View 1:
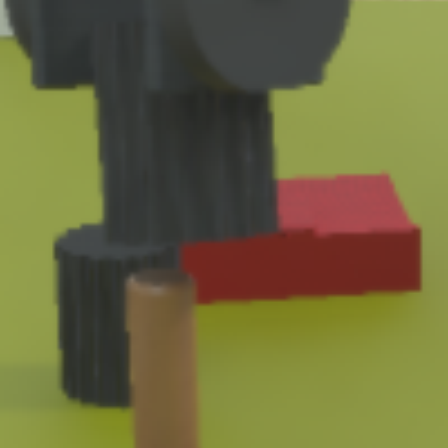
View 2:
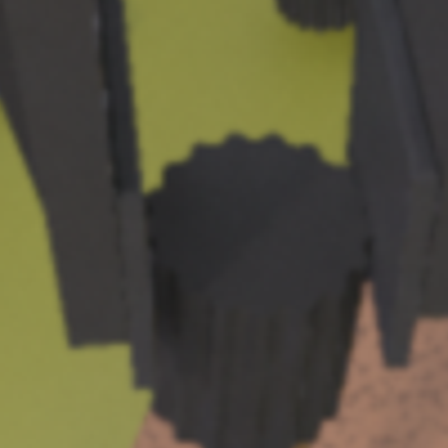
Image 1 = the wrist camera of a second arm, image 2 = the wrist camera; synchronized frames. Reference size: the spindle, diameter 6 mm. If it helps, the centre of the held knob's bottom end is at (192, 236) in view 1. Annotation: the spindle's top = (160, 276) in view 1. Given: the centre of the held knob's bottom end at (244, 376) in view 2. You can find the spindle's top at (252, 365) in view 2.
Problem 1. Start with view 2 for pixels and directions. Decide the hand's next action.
Tilt the held knob's rear end 11 degrees to the left and 8 degrees away from the viewer, pivoting on its lower end. Shift the held knob 0.8 mm to the right and 3.3 mm away from the viewer. Then push it straight on.

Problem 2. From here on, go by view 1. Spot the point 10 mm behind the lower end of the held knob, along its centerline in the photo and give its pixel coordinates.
(185, 123)

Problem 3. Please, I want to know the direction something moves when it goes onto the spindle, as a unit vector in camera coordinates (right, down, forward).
[0.00, 0.96, 0.28]

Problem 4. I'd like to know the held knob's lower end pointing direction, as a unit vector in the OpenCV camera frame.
[0.06, 1.00, 0.05]

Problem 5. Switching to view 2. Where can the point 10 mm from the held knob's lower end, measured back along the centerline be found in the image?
(251, 300)

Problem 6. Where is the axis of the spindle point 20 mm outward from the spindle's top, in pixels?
(204, 187)

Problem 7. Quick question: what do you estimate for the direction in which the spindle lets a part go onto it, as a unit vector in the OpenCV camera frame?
[0.28, 0.55, 0.78]

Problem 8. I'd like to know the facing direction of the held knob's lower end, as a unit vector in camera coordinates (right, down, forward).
[0.08, 0.47, 0.88]

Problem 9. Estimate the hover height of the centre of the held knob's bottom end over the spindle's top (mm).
3.0

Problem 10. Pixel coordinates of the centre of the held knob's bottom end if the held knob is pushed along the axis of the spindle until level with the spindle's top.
(250, 400)

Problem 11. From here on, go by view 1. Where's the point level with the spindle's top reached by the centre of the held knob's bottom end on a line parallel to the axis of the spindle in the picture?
(194, 269)
